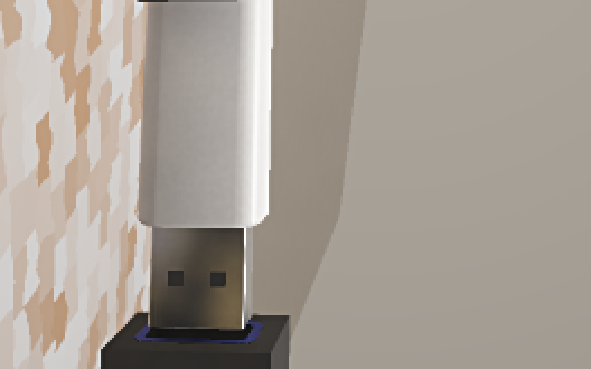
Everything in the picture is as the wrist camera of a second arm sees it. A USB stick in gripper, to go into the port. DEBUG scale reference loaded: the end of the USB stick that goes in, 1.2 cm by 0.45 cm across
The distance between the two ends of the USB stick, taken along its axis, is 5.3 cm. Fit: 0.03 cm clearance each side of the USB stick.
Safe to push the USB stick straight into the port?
Yes. It's lined up and straight, so push it straight in.
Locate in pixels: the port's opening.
(200, 331)
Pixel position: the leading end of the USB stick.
(200, 322)
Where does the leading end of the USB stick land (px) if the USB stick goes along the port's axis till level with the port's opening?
(200, 331)
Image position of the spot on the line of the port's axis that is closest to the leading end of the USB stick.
(200, 322)
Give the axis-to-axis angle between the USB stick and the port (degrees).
0
